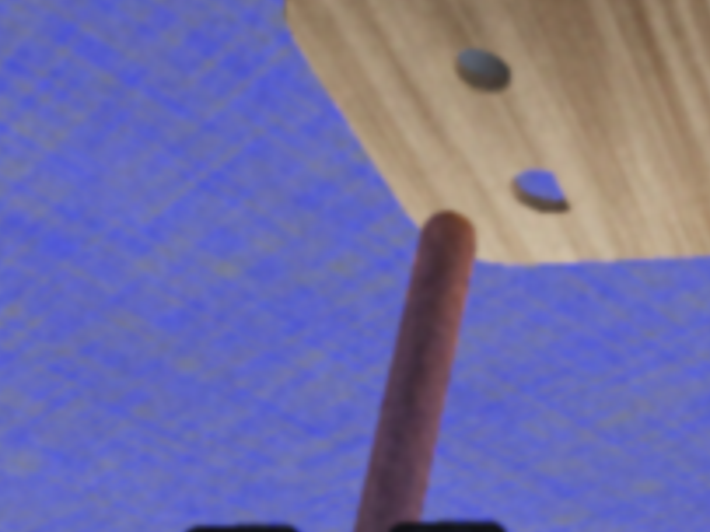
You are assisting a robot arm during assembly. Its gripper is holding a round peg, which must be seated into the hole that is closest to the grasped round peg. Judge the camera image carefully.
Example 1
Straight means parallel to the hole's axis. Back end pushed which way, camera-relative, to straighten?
Away from the camera.

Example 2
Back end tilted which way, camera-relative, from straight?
Toward the camera.
